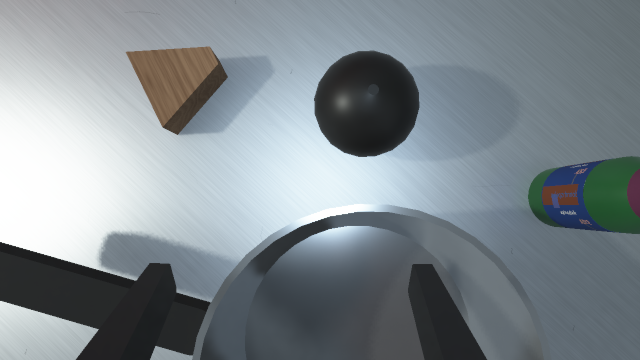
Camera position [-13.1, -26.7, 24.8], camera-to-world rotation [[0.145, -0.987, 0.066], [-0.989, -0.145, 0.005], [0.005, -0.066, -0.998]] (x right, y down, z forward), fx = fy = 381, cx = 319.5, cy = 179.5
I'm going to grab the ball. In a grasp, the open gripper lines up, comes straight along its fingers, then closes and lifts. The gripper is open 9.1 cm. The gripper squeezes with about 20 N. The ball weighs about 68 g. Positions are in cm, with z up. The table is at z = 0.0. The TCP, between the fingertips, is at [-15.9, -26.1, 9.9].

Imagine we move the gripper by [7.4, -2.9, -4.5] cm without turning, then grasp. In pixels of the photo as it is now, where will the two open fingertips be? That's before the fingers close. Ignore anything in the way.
[285, 124] and [462, 125]

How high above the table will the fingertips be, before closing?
5.4 cm

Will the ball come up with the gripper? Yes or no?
No
